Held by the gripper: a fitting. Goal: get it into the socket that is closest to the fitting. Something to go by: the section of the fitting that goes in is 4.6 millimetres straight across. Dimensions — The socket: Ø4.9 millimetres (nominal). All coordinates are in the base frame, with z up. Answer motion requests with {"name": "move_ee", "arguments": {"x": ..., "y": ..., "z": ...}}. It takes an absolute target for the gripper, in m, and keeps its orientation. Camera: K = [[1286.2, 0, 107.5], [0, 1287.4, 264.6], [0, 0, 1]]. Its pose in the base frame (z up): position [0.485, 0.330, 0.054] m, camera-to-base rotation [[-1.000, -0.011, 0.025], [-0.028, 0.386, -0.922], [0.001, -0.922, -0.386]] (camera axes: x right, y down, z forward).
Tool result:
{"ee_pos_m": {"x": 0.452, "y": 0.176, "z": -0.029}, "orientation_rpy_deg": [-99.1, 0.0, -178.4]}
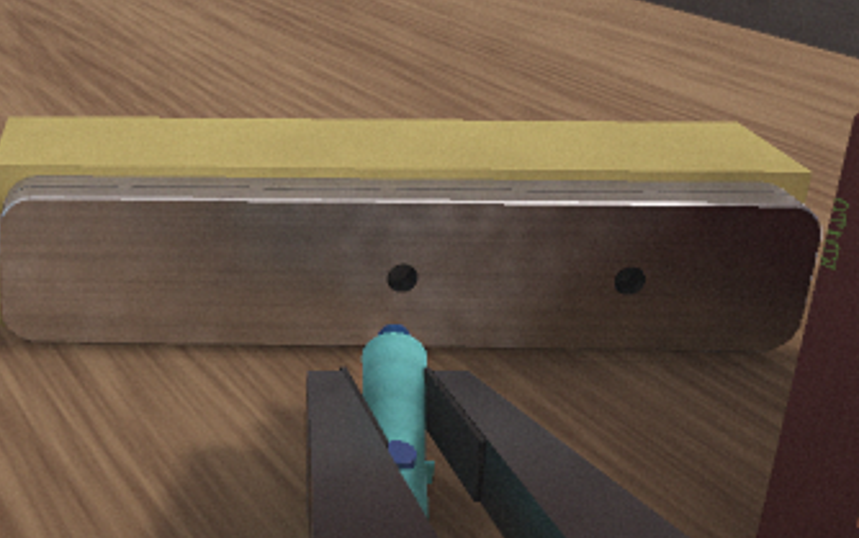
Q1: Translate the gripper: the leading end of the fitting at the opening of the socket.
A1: {"name": "move_ee", "arguments": {"x": 0.447, "y": 0.154, "z": -0.029}}
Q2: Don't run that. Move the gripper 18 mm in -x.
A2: {"name": "move_ee", "arguments": {"x": 0.434, "y": 0.176, "z": -0.029}}
